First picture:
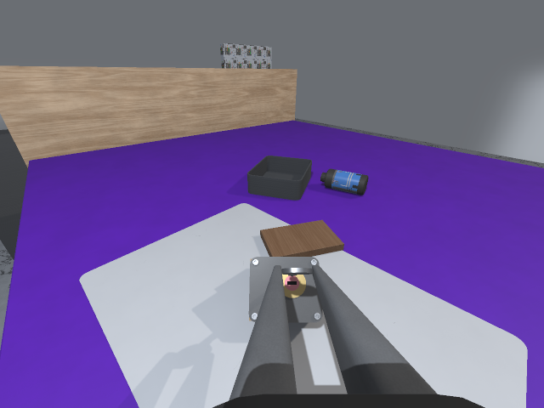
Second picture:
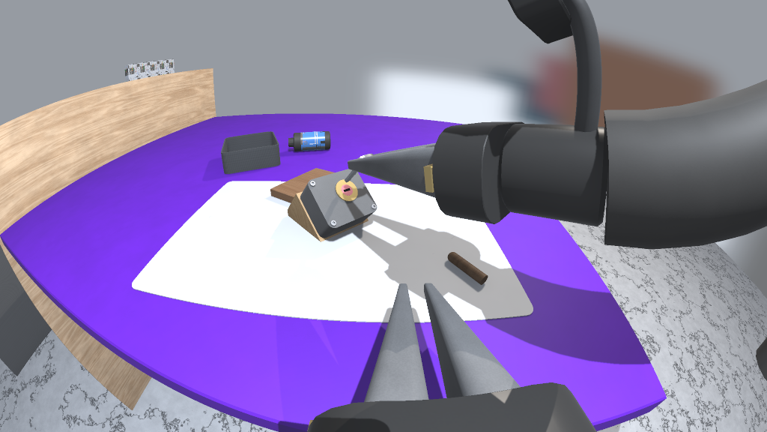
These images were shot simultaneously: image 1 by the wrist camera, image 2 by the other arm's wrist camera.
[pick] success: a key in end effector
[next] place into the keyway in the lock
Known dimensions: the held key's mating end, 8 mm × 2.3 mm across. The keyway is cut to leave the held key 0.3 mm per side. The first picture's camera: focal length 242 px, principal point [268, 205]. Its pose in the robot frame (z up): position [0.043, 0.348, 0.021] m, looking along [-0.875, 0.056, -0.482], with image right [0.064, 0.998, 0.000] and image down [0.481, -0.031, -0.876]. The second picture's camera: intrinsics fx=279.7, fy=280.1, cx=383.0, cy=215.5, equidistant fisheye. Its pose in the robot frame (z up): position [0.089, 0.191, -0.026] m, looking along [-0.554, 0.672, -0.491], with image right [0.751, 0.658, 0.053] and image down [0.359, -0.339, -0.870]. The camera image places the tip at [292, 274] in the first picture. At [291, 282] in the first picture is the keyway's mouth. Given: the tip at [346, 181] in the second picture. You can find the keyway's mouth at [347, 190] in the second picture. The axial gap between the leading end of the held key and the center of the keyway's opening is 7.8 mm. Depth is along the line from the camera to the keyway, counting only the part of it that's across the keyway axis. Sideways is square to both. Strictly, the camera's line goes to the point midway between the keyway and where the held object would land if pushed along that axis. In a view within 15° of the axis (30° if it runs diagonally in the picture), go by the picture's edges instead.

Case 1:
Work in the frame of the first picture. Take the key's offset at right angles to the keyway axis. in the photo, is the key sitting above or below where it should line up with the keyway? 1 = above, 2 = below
1

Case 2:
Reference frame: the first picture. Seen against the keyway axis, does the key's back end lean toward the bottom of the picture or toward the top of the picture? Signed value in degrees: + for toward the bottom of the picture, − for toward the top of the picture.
0

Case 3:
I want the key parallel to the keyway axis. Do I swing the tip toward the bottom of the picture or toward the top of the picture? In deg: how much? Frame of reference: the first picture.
0°

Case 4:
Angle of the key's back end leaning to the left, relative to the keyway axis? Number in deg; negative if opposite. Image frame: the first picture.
0

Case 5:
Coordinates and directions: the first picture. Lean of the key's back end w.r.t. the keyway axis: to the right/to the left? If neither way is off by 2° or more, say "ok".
ok

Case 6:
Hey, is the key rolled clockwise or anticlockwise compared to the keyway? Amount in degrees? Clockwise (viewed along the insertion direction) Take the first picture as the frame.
Hard to tell from this view: somewhere between 4° clockwise and 24° anticlockwise. I'd look again from closer, or from another side.
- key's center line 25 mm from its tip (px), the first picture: [294, 272]
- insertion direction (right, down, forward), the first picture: [0.00, 0.33, 0.94]
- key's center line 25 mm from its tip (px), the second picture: [356, 169]
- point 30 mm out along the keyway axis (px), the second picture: [358, 176]
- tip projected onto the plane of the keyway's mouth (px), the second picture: [343, 184]
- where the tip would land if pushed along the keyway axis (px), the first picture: [291, 275]
